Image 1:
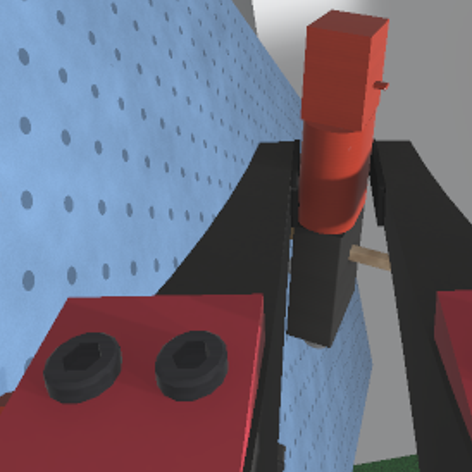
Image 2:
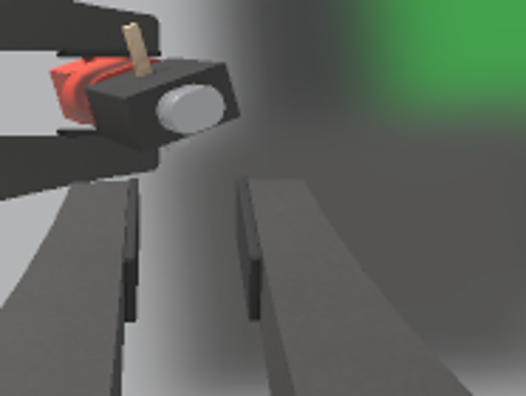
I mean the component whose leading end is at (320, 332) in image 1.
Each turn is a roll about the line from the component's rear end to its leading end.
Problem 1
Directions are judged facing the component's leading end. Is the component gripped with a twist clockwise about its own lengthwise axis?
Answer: No

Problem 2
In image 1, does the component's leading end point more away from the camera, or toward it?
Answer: Away

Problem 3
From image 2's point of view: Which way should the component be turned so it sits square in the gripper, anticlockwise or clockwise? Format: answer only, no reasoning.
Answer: Clockwise
